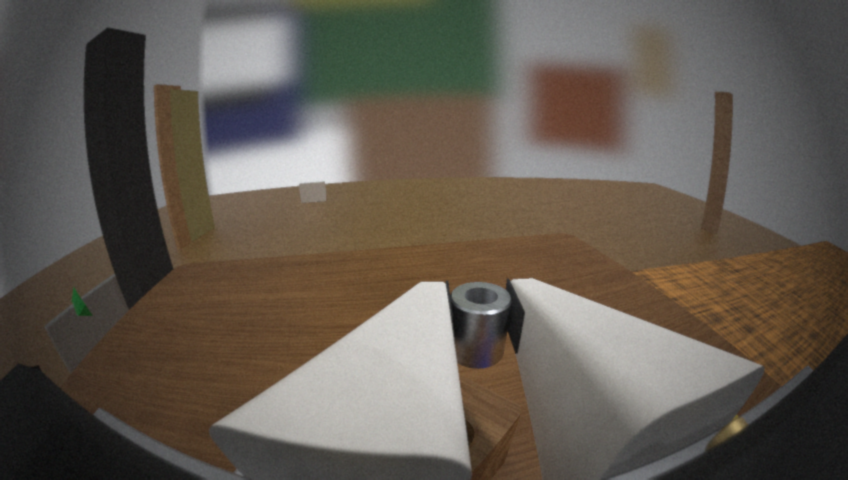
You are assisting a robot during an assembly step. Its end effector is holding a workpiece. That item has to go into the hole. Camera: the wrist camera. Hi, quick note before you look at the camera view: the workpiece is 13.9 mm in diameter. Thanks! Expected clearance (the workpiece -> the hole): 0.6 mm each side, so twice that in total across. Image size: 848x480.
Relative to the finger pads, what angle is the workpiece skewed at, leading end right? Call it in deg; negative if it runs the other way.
-1.0
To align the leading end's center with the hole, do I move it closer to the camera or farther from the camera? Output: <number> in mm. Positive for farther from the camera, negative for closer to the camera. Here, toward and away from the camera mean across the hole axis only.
-1.6
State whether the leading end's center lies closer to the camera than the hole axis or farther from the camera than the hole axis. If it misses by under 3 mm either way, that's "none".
none
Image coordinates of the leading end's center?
[476, 349]
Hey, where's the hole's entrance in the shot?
[450, 431]
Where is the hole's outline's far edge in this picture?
[452, 413]
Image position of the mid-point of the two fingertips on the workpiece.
[476, 299]
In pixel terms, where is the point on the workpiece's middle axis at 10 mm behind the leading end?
[479, 316]
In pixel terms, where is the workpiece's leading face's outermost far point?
[476, 333]
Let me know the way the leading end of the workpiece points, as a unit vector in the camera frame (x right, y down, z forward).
[0.01, 0.94, 0.33]
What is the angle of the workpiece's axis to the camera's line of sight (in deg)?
50.4
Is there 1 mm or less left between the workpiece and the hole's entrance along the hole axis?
No
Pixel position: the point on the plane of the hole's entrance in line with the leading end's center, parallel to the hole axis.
[467, 428]
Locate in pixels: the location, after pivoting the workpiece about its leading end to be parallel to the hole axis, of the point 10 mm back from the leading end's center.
[478, 317]
